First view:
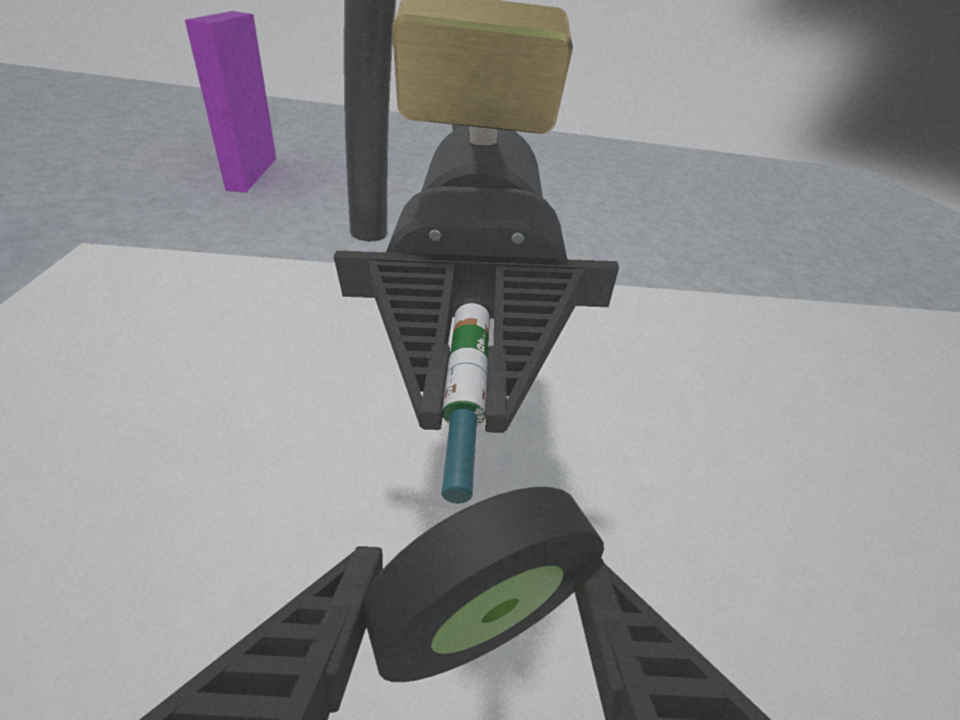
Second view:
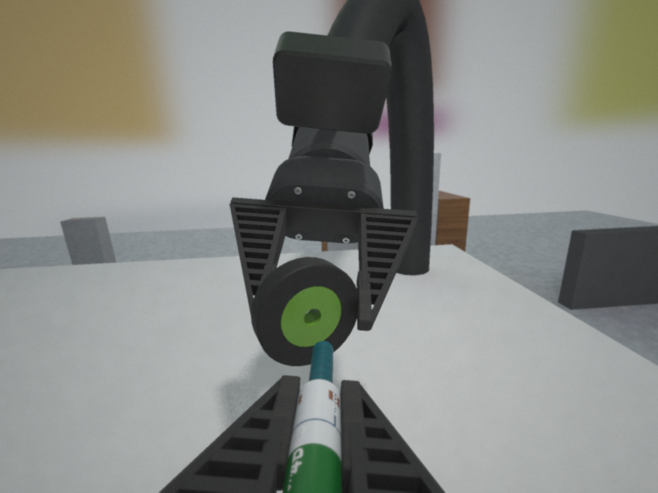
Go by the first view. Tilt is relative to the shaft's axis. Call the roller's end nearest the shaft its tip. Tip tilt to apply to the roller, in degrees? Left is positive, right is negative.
-28°
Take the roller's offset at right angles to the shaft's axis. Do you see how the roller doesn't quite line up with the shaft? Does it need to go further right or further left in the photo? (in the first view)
It needs to go further left.
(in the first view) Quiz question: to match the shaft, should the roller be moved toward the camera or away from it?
Away from it
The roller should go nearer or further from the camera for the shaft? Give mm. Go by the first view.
Further, 4.9 mm.
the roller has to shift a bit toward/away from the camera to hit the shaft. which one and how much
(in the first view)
away, 4.9 mm
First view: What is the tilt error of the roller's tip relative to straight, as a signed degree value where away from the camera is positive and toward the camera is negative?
+2°
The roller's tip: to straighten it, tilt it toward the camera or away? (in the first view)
Toward, by 2°.
